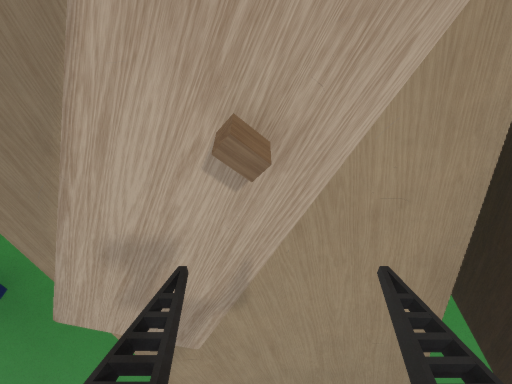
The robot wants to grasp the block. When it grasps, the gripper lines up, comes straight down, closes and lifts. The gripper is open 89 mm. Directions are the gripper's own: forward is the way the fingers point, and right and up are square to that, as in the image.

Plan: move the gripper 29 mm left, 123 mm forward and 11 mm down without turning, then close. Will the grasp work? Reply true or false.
true
